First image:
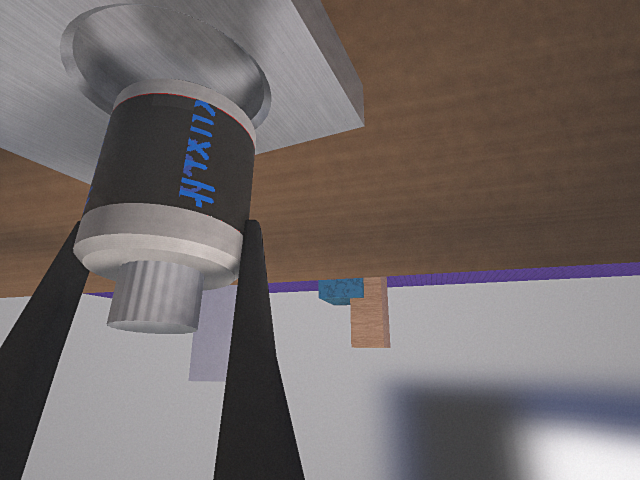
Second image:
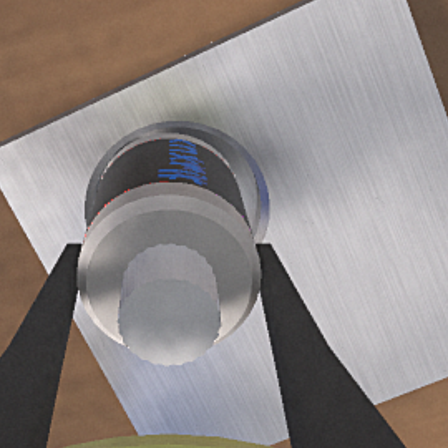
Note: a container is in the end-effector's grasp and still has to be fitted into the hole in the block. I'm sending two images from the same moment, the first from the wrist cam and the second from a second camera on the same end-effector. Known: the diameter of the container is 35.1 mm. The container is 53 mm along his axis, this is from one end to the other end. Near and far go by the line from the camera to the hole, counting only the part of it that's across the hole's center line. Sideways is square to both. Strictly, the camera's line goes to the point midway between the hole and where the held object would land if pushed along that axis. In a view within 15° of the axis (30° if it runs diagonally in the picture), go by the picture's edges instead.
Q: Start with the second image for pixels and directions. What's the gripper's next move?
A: Tilt the container's back end 5 degrees closer to the camera, pivoting on its leading end. Move the container 6 mm farther from the camera. Then guide it straight in.
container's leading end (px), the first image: (189, 125)
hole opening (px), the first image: (175, 90)
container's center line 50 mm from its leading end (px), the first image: (156, 312)
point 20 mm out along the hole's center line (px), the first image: (165, 160)
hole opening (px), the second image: (177, 211)
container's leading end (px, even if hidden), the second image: (168, 197)
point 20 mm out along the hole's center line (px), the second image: (178, 240)
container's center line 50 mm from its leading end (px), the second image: (169, 312)
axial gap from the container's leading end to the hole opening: 6 mm
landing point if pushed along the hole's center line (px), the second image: (168, 190)
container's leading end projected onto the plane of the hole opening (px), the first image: (192, 105)
